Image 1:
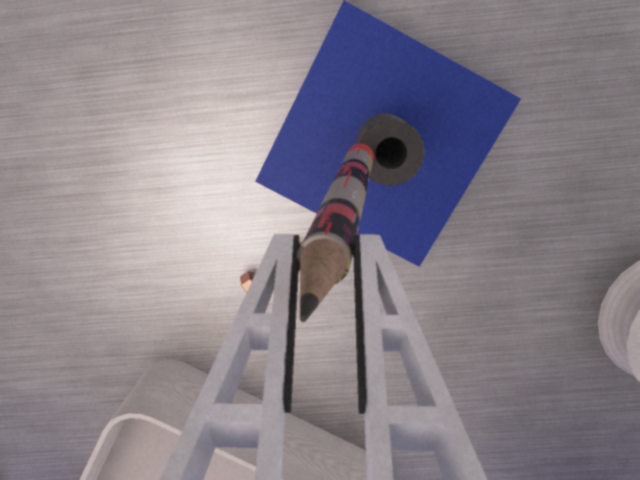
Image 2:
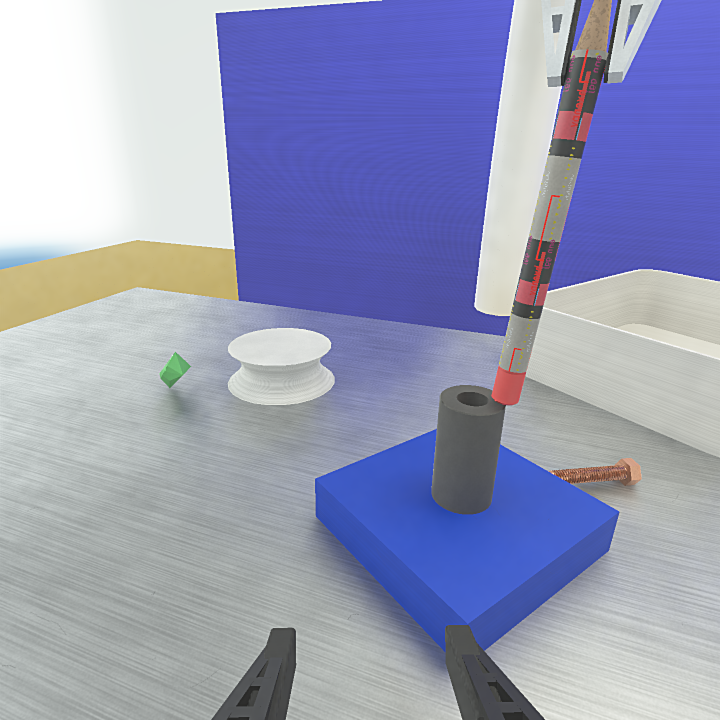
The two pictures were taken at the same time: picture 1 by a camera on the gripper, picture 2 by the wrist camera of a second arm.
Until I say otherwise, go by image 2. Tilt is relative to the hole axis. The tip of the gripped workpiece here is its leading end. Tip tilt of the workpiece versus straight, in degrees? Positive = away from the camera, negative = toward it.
-2°

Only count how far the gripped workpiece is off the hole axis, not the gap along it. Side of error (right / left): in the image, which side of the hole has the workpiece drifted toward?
Right

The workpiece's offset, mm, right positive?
13 mm

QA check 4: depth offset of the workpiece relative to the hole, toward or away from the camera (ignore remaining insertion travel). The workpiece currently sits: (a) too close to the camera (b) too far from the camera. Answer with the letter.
a

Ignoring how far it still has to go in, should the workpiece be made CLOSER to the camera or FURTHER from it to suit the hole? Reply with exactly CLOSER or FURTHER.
FURTHER

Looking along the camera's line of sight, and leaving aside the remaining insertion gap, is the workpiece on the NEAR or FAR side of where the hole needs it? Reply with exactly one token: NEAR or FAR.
NEAR

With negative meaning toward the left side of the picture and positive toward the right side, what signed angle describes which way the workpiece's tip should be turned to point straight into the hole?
+5°
